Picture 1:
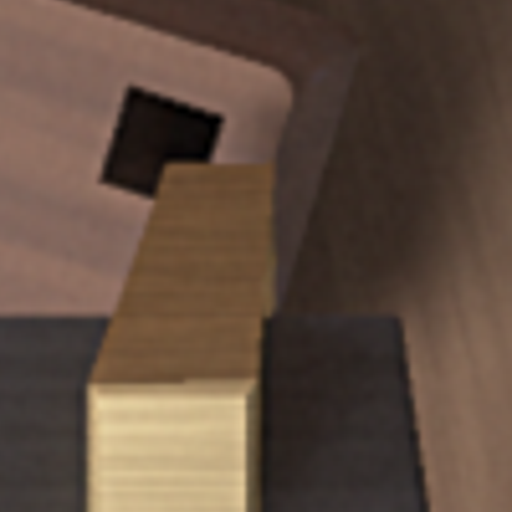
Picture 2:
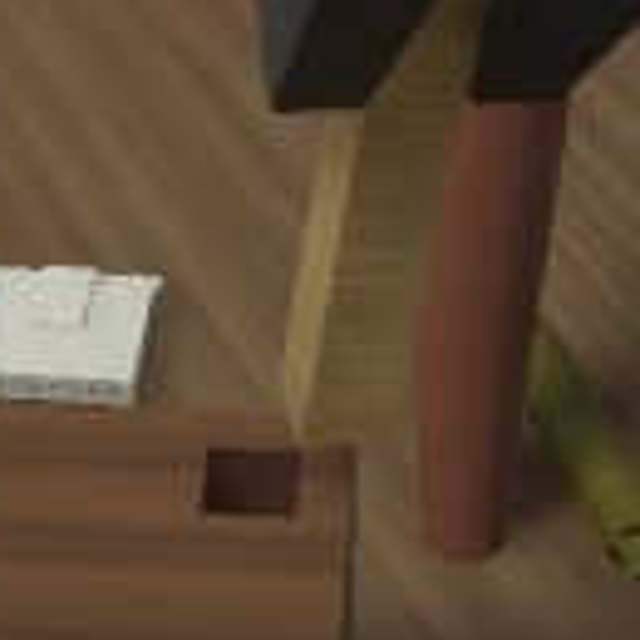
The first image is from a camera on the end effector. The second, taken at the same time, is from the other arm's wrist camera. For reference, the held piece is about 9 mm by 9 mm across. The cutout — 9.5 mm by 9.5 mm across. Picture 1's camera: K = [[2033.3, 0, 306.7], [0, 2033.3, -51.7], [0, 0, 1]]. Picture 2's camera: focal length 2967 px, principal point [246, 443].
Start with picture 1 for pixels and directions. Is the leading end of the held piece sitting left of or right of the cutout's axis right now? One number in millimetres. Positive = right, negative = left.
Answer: 7.4
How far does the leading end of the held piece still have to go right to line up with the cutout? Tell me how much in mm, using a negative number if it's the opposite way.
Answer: -7.4
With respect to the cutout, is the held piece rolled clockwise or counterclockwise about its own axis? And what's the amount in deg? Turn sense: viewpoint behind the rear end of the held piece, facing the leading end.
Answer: Counterclockwise, 17°
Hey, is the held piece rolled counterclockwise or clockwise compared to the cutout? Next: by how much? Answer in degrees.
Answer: Counterclockwise, 17°
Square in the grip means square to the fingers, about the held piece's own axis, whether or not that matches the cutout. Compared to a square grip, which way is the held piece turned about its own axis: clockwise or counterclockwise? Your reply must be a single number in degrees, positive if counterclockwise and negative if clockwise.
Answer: 0
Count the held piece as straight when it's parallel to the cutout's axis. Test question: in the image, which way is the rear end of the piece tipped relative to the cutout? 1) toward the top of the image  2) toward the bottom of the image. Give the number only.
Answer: 2
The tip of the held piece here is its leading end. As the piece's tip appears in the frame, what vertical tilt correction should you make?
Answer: Tip tilted down
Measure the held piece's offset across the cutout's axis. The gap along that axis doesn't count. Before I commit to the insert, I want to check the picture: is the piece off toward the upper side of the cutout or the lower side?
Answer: It's off toward the lower side in the picture.
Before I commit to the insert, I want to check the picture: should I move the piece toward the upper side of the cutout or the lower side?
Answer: Move it toward the upper side in the picture.
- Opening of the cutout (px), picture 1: [161, 149]
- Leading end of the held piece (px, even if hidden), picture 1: [221, 214]
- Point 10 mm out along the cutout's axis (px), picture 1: [137, 164]
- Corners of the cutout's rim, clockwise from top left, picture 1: [127, 83], [226, 115], [195, 215], [97, 182]
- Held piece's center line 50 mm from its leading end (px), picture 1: [186, 394]
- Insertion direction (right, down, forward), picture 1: [0.13, -0.03, 0.99]
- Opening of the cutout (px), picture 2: [251, 482]
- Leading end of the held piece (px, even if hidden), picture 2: [333, 415]
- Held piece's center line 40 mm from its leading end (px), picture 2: [399, 86]
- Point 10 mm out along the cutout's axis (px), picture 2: [249, 408]
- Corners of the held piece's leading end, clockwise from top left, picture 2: [284, 390], [363, 384], [383, 442], [303, 447]
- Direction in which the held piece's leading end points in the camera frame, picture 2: [-0.12, 0.70, 0.70]
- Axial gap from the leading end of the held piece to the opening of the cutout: 10.9 mm
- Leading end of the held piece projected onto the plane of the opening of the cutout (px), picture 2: [333, 497]
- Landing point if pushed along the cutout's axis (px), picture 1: [243, 194]
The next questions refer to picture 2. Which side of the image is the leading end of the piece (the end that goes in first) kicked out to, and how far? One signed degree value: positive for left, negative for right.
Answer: 8°
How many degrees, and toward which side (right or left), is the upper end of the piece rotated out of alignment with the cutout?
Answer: 8° to the right
